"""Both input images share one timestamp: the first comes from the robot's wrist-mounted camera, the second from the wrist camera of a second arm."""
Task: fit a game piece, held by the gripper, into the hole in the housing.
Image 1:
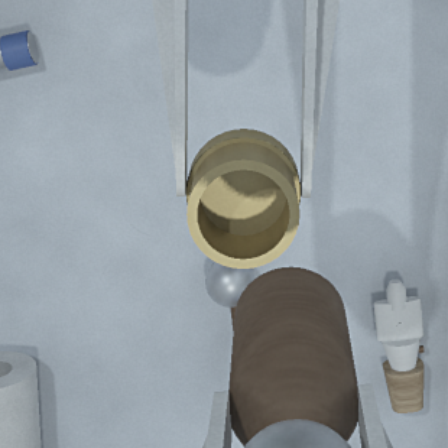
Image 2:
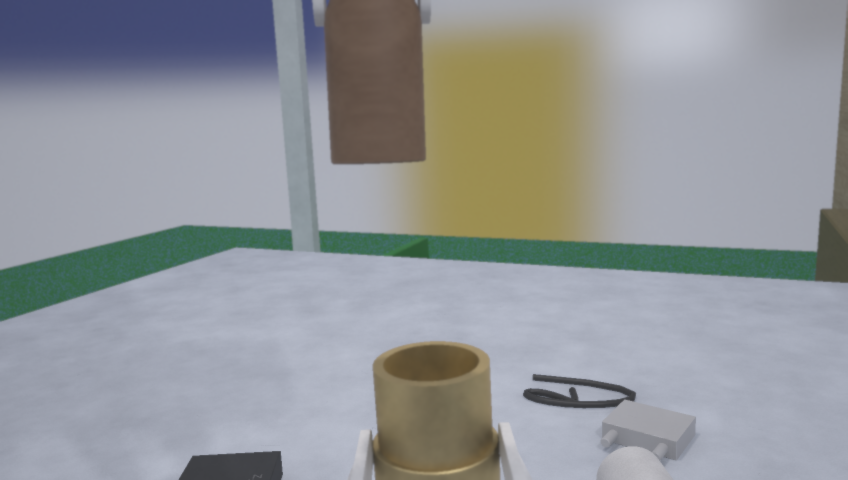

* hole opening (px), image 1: [243, 214]
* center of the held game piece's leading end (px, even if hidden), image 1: [290, 317]
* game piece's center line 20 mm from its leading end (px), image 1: [292, 366]
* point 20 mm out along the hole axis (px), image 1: [243, 240]
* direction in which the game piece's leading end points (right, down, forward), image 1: [-0.01, -0.23, 0.97]
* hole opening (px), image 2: [431, 361]
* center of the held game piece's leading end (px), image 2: [378, 162]
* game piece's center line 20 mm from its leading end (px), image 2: [375, 77]
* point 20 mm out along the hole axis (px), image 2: [426, 282]
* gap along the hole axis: 48.5 mm
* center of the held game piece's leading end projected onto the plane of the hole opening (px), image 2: [391, 353]
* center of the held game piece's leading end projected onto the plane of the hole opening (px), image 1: [281, 242]
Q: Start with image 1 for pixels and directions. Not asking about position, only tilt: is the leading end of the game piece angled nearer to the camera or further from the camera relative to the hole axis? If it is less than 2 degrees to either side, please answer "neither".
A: nearer
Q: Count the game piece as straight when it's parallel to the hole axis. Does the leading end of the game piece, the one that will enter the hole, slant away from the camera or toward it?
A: toward
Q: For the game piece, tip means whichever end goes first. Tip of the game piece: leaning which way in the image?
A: Right
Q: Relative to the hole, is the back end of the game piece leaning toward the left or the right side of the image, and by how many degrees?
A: Toward the left side, 2 degrees
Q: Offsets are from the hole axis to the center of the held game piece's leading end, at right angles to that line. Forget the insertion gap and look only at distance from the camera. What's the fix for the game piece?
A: Move it toward the camera.
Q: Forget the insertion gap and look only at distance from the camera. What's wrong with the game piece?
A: Too far from the camera.
